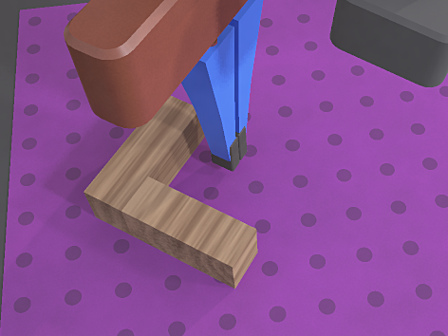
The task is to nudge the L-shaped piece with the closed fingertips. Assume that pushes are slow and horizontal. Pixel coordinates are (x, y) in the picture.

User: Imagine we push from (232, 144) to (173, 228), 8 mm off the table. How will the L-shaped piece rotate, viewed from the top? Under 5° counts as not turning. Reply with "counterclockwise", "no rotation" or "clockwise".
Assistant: clockwise
